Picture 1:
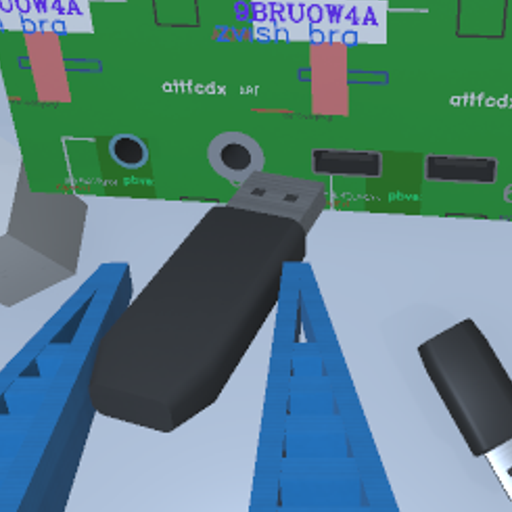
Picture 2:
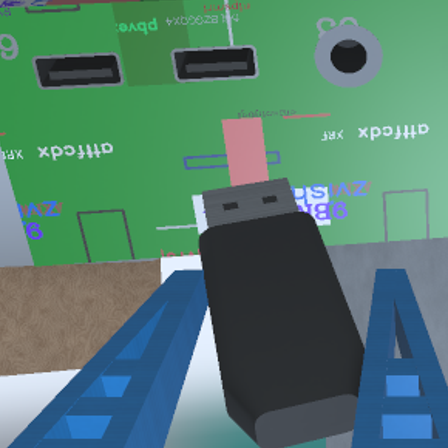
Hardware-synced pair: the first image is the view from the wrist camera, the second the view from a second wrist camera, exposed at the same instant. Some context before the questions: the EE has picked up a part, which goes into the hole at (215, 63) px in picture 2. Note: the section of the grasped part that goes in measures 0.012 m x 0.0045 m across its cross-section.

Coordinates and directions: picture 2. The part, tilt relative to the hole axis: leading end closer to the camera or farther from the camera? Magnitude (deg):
farther, 5 degrees

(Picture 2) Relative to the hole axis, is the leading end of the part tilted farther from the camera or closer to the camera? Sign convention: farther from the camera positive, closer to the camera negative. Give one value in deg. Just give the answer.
+5

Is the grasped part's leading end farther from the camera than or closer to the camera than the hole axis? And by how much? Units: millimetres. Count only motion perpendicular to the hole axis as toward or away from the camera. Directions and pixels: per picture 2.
farther, 7.9 mm

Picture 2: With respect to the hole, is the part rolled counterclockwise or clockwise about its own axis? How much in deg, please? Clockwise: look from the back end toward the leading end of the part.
0 degrees

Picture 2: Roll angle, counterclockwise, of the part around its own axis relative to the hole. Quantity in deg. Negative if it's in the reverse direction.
0
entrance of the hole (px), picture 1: (346, 162)
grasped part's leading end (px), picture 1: (289, 187)
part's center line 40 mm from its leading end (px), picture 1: (161, 364)
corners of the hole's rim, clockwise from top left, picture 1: (313, 150), (379, 153), (379, 175), (314, 172)
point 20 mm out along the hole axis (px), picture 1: (331, 223)
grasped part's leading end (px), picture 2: (246, 197)
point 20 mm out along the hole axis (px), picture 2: (200, 119)
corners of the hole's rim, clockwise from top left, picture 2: (173, 51), (252, 47), (256, 75), (178, 79)
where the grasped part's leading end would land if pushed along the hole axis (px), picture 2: (258, 117)
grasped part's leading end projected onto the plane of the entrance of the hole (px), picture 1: (315, 113)

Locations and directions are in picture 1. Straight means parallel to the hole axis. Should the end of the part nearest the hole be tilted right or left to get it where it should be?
left

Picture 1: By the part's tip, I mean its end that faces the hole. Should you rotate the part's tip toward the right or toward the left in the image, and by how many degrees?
Toward the left, 11°
